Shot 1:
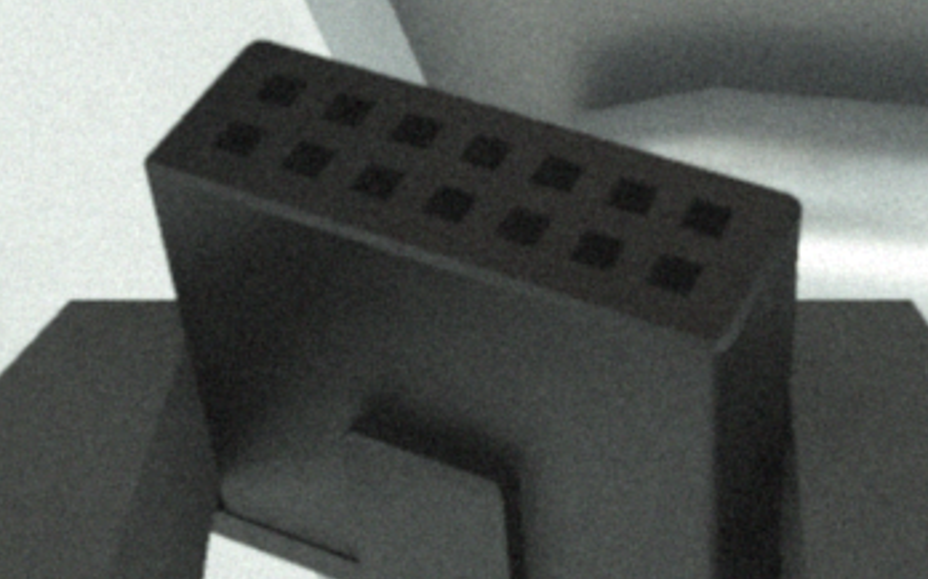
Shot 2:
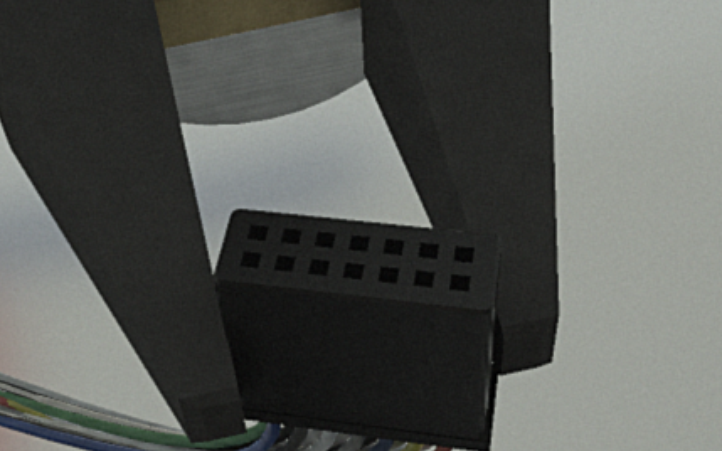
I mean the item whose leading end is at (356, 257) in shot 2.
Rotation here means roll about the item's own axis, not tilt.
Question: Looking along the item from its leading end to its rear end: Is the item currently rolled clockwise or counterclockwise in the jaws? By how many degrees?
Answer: Clockwise, 23°
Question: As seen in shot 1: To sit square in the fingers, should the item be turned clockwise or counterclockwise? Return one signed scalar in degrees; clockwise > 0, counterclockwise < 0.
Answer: -23
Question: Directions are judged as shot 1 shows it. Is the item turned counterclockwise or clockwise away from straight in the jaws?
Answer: Clockwise
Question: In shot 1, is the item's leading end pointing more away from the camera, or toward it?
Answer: Toward
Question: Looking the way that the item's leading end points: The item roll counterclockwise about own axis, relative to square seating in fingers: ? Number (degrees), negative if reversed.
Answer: 23
